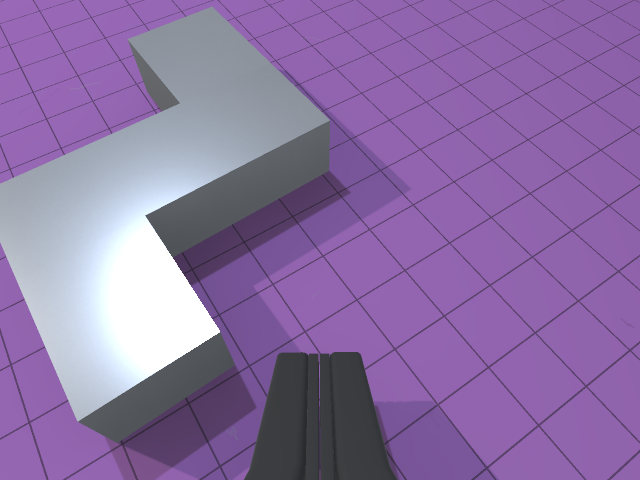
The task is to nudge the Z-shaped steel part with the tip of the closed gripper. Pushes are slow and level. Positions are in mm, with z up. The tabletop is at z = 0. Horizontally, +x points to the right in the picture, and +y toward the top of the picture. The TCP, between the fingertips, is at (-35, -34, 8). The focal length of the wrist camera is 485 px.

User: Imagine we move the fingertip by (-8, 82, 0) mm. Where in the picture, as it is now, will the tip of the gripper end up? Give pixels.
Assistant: (294, 111)

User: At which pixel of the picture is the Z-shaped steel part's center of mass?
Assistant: (174, 180)

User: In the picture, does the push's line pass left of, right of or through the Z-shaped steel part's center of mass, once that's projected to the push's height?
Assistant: Right of it

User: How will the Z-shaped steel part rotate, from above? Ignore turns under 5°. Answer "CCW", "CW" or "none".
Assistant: CCW
